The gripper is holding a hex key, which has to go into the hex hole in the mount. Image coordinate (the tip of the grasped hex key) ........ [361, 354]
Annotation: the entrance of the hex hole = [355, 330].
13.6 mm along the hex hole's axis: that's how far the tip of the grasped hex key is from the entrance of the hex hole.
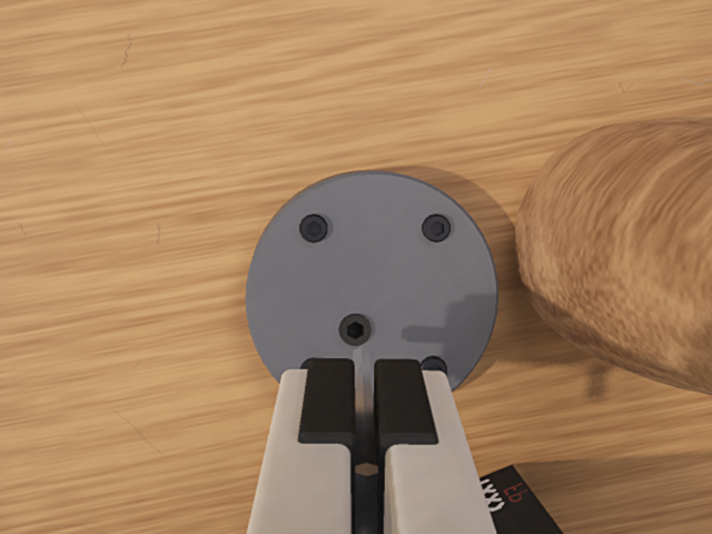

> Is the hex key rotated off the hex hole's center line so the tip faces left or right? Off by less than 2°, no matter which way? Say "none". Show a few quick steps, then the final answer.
Tip at [361, 354]
50 mm back along its center line: [365, 472]
If it were straight, that would be at [395, 438]
The difference has a component of 28.7 px left
At about 6.67 px/mm, that's 28.7 / 6.67 = 4.3 mm
Its rear end leans asin(4.3 / 50) = 5° that way, so its tip points right
=> right
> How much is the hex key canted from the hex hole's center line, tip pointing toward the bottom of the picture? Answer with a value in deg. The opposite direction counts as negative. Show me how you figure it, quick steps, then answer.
Tip at [361, 354]
50 mm back along its center line: [365, 472]
If it were straight, that would be at [395, 438]
The difference has a component of 33.7 px toward the bottom of the picture
At about 6.44 px/mm, that's 33.7 / 6.44 = 5.2 mm
Its rear end leans asin(5.2 / 50) = 6° that way, so its tip points toward the top of the picture
=> -6
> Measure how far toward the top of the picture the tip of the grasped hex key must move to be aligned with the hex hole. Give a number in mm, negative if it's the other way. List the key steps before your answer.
Tip at [361, 354], hex hole at [355, 330]
Gap along the axis ≈ 13.6 mm
Pushed straight in, it lands at [355, 339]
Its miss has a component of 8.7 px toward the bottom of the picture
Scale that way ≈ 4.28 px/mm
Offset = 8.7 / 4.28 = 2.0 mm
=> 2.0
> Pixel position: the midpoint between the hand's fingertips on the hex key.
[363, 412]
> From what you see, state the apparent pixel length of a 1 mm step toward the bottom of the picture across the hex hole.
4.3
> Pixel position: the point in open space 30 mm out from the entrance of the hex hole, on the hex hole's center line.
[370, 365]
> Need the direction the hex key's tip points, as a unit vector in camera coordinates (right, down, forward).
[0.00, -0.23, 0.97]
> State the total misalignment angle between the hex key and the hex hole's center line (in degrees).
8°
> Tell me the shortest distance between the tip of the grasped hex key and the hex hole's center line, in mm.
2.0 mm
